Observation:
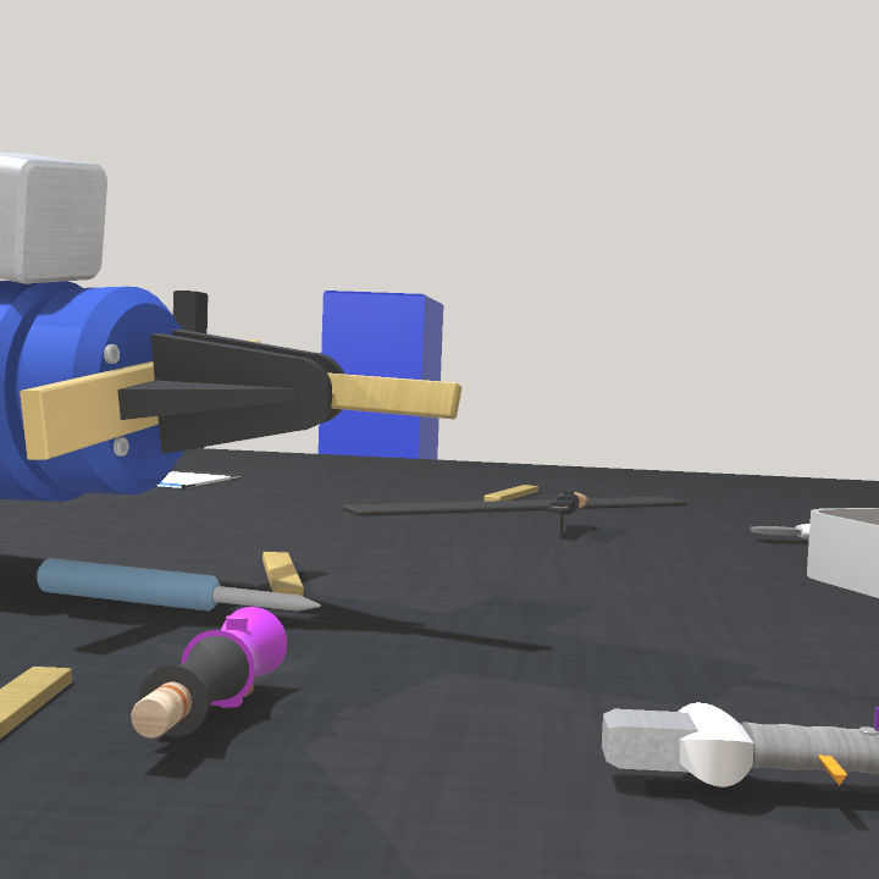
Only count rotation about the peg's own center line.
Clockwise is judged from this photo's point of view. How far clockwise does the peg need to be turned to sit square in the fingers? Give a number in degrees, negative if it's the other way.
-25
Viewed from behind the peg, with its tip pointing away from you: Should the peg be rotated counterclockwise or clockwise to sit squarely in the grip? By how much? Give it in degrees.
25 deg clockwise
